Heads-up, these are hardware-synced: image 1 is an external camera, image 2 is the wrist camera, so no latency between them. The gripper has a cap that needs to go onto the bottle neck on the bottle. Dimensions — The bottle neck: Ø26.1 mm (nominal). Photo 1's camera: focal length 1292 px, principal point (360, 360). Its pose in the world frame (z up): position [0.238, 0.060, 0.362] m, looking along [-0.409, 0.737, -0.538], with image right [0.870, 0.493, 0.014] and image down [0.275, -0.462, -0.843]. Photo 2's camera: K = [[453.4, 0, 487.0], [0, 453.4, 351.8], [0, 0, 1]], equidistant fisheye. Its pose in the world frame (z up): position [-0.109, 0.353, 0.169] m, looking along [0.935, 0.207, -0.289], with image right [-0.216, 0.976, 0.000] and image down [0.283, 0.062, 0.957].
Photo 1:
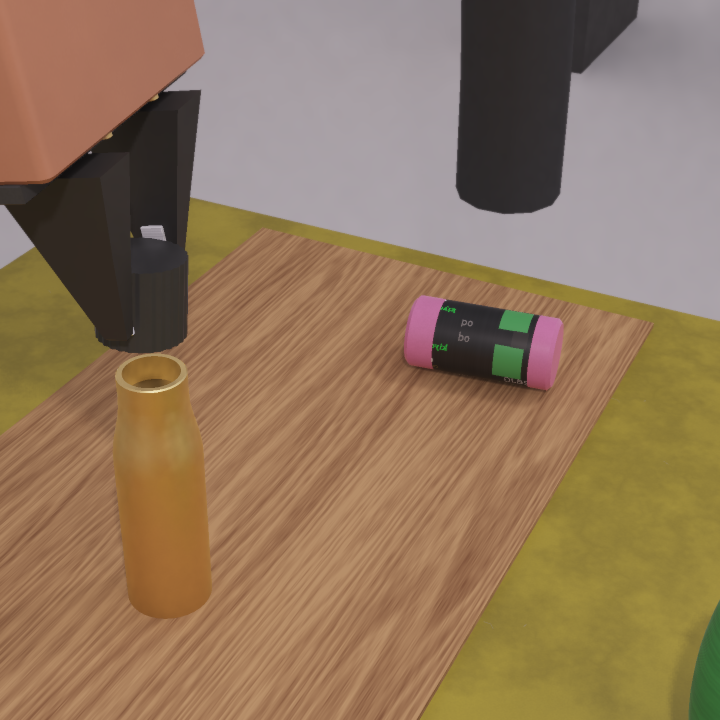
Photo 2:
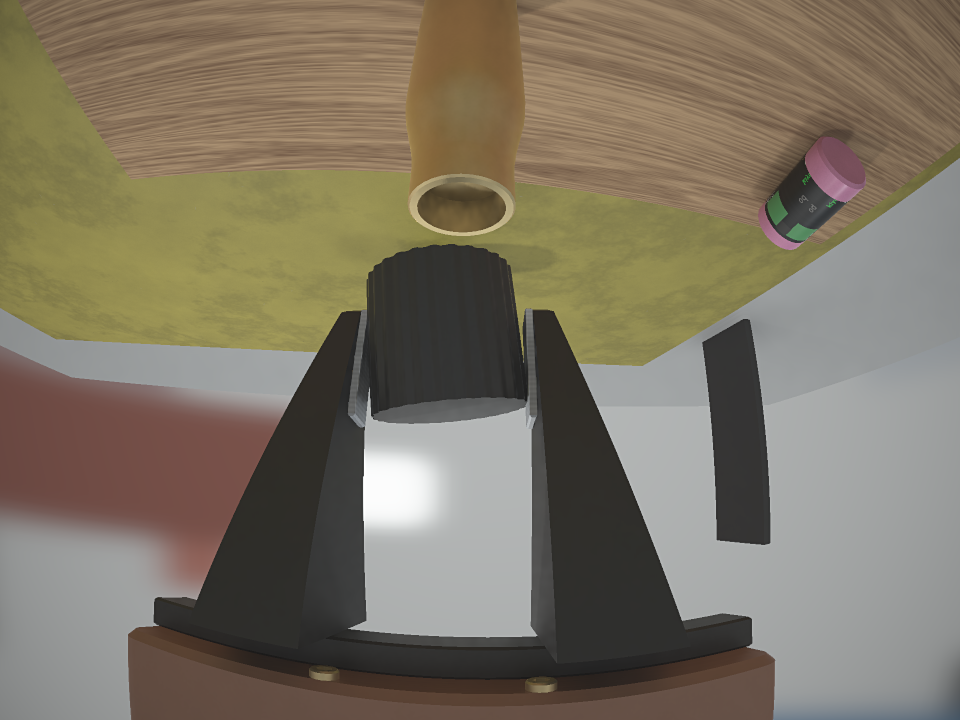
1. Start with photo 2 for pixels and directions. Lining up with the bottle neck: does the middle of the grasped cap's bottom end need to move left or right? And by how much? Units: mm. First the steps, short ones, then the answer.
Leading end at (439, 279), bottle neck at (461, 209)
Gap along the axis ≈ 19.1 mm
Pushed straight on, it lands at (442, 209)
Its miss has a component of 18.6 px left
Scale that way ≈ 4.16 px/mm
Offset = 18.6 / 4.16 = 4.5 mm
=> right, 4.5 mm
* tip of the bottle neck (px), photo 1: (151, 371)
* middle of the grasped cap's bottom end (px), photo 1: (141, 332)
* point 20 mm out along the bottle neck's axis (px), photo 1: (147, 324)
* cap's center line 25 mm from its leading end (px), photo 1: (141, 267)
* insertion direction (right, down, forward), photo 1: [-0.01, 0.84, 0.54]
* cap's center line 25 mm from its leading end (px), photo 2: (448, 390)
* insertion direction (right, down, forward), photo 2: [0.00, -0.96, 0.29]
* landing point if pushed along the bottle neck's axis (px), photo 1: (145, 378)

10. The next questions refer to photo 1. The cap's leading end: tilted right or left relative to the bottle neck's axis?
left

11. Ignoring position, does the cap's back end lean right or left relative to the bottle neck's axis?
right
